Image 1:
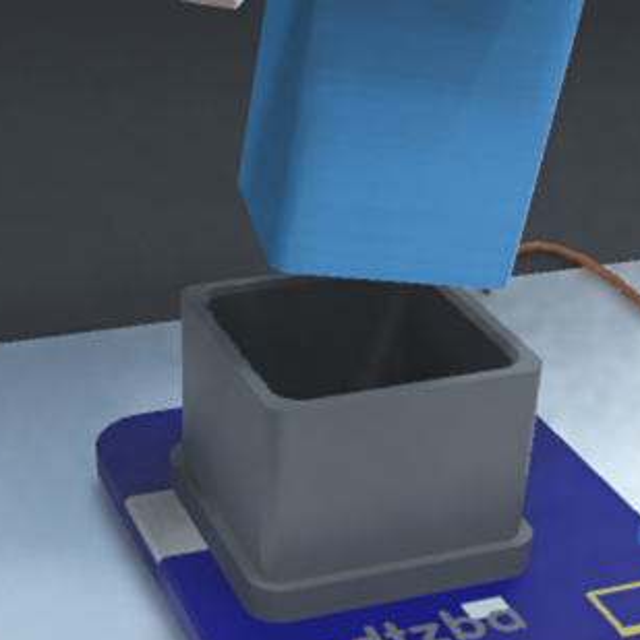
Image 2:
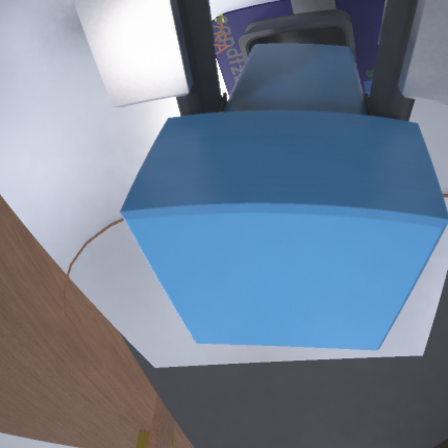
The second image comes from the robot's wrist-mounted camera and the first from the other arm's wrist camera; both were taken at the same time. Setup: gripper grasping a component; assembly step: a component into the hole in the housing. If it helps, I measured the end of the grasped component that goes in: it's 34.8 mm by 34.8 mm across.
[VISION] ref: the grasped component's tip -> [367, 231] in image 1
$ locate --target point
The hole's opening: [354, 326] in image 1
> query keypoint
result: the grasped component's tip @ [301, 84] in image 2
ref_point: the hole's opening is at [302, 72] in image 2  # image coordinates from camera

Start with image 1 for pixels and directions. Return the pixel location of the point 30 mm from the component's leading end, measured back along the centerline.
[410, 24]
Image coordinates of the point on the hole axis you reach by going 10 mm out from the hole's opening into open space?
[358, 264]
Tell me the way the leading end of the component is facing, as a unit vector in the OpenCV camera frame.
[-0.14, 0.81, 0.58]
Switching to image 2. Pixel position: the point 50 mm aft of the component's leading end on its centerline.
[294, 155]
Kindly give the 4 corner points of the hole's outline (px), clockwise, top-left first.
[245, 41], [344, 26], [354, 106], [267, 118]
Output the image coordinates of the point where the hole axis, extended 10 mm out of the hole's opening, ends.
[302, 78]
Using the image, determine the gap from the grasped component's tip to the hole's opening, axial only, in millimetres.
15 mm
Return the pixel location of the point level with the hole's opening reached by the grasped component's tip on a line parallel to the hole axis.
[302, 74]
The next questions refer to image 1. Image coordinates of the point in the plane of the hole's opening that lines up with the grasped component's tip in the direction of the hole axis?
[361, 326]
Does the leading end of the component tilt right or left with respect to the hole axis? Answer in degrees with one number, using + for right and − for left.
-8
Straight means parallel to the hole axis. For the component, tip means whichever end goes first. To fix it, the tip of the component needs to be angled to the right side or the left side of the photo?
It needs to be angled to the right side.
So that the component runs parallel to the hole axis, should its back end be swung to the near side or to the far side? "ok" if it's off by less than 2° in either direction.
ok
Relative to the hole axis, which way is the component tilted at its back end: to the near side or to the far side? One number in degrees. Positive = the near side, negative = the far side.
-2
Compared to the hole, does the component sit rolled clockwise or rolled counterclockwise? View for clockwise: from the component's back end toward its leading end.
Clockwise
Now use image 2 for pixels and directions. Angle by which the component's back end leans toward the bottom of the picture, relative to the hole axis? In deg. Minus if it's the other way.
8
